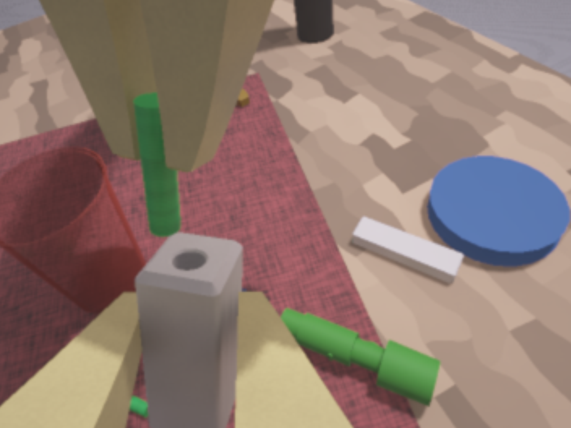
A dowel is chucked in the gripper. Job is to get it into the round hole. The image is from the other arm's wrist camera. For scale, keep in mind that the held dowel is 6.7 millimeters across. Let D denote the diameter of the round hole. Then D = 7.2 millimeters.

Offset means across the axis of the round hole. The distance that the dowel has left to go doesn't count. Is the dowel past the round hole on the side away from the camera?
Yes
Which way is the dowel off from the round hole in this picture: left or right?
left
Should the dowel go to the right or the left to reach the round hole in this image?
The right
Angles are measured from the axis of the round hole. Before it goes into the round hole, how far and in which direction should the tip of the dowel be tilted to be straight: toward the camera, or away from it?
10° toward the camera
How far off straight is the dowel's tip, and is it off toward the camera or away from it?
10°, away from the camera
